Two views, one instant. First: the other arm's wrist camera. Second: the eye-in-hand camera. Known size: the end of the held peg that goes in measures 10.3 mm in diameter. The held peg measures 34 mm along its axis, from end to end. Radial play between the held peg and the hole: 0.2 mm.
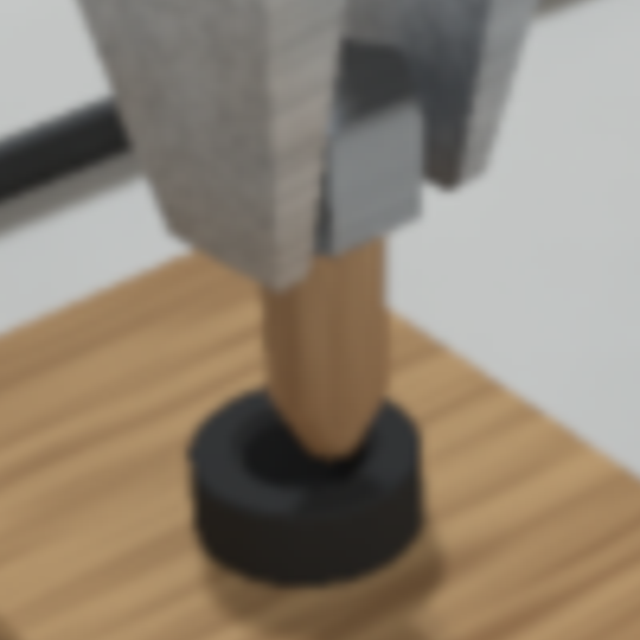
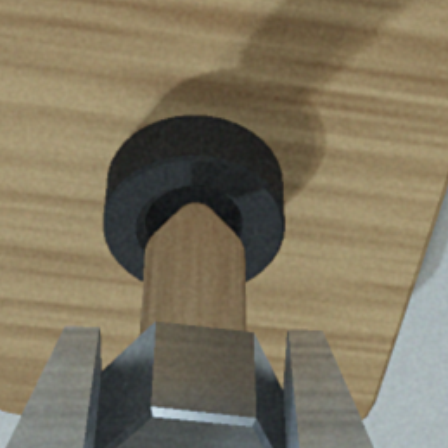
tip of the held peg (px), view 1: (331, 441)

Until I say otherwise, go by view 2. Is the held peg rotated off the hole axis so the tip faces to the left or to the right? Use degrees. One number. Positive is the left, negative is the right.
0

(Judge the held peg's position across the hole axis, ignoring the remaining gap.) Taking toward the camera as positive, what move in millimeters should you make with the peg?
-4 mm

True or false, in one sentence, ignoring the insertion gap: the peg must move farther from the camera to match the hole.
True, it must move farther from the camera.
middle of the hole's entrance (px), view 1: (304, 444)
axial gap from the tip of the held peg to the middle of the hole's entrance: 2 mm
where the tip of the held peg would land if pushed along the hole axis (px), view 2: (196, 205)
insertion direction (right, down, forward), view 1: [0.03, 0.82, 0.58]
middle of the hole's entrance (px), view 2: (194, 230)
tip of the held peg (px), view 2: (195, 218)
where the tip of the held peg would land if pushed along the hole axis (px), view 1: (332, 461)
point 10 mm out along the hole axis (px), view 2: (192, 293)
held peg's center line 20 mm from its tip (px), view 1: (321, 238)
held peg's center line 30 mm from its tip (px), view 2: (191, 437)
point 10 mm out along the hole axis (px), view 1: (299, 346)
